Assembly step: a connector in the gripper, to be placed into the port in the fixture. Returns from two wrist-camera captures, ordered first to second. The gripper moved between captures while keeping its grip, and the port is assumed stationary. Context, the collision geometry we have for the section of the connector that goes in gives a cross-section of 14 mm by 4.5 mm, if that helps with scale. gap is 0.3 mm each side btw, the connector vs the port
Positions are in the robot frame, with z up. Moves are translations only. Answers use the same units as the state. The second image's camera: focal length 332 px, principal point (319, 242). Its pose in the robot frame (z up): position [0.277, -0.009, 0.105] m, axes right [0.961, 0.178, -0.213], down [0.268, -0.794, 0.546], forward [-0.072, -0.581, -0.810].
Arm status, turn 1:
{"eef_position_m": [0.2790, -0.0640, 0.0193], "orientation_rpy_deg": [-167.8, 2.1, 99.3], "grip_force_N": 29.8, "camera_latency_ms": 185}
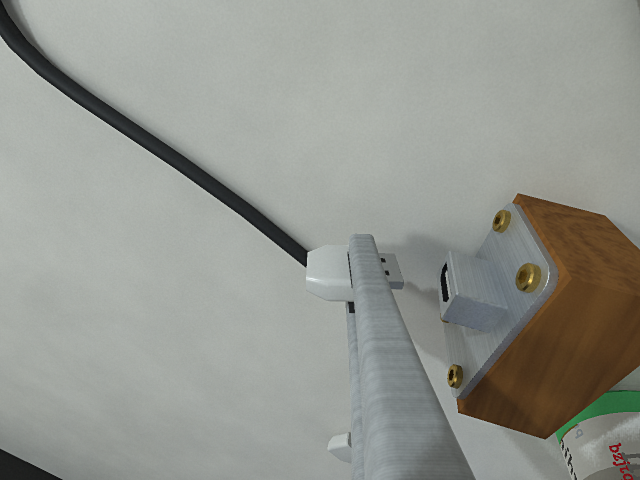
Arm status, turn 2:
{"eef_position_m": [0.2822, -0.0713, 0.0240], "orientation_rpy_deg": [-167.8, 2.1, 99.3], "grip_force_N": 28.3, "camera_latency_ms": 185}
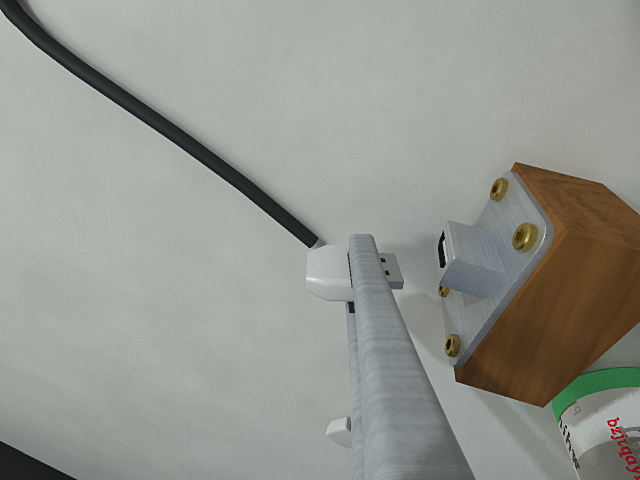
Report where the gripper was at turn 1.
[0.2790, -0.0640, 0.0193]
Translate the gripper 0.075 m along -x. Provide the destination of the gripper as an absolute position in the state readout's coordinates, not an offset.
[0.2072, -0.0713, 0.0240]
